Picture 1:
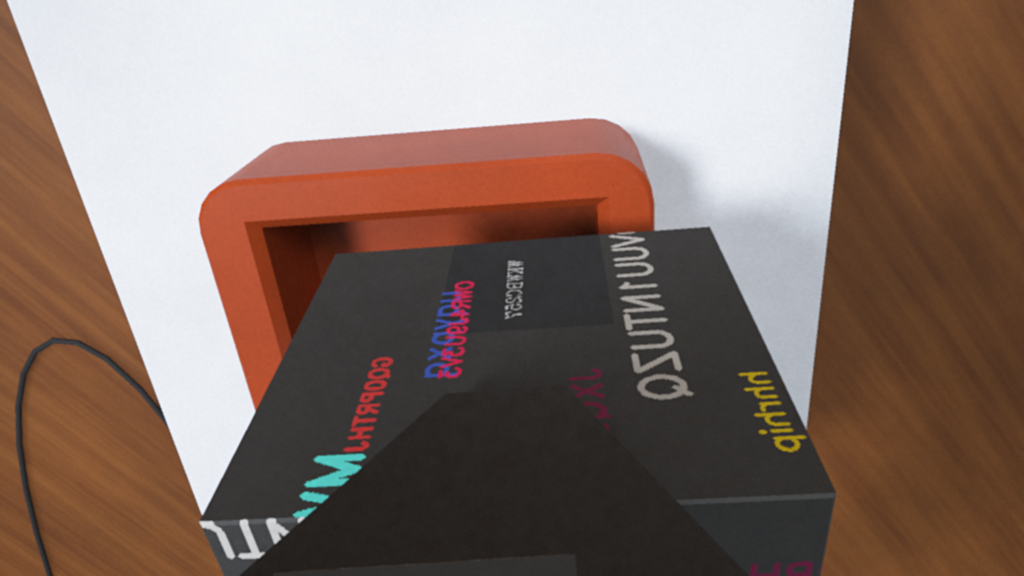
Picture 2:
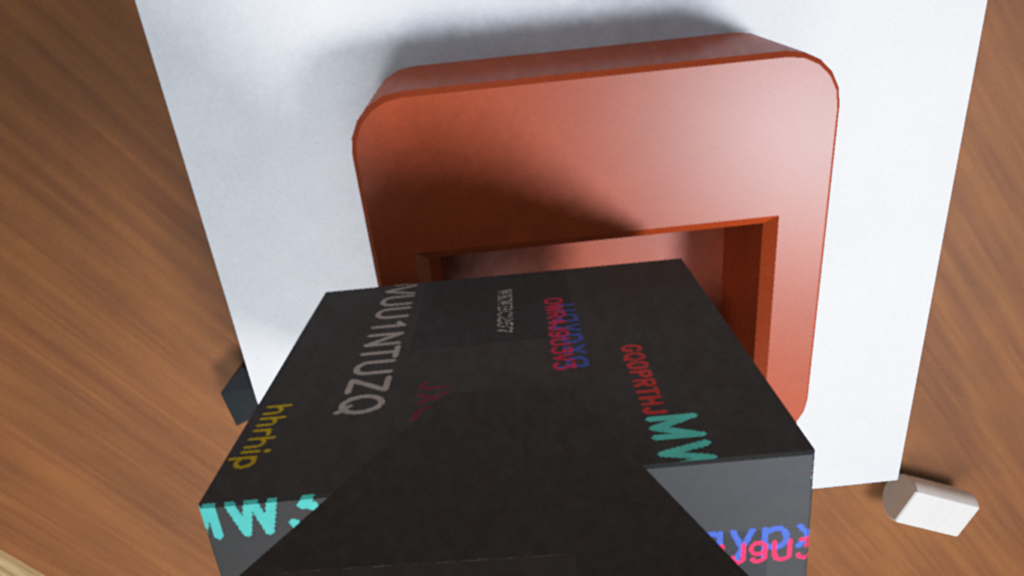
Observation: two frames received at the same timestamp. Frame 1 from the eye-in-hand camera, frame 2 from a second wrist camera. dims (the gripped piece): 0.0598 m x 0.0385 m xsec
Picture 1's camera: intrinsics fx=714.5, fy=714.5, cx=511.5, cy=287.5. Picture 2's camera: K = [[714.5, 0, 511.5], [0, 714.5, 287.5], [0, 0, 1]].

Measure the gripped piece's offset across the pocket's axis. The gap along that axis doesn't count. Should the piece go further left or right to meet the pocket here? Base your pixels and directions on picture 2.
right
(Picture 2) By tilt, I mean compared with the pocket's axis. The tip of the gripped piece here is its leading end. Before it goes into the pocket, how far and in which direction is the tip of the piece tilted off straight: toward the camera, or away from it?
4° away from the camera
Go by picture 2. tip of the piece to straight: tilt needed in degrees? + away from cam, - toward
-4°
